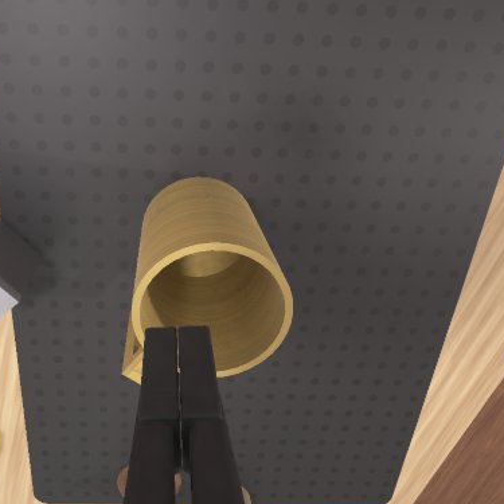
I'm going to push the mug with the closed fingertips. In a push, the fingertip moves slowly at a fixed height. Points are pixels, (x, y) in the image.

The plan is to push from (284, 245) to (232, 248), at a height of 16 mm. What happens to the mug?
It slides along with almost no turn.
